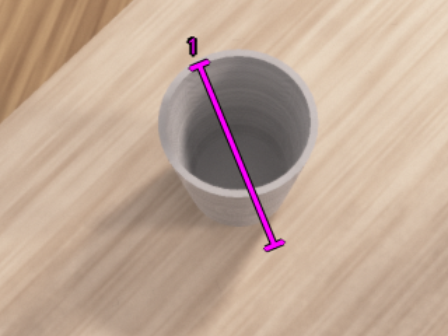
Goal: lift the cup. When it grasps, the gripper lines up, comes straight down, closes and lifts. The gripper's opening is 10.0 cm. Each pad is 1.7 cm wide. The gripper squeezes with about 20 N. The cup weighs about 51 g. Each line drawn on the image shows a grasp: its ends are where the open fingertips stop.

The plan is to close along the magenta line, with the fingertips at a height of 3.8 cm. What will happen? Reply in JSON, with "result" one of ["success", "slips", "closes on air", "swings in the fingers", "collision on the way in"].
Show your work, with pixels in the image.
Open fingertips: [199, 65] and [274, 245]
Way in: clear.
The fingers overlap it by 3.7 cm from their tips.
Width at the pads: 6.8 cm
Once gripped, the pads press on it head-on.
Weight: about 51 g
Center of mass: [238, 153], 0.2 cm horizontally from the middle of where it's gripped
The pads can hold that.
Answer: {"result": "success"}
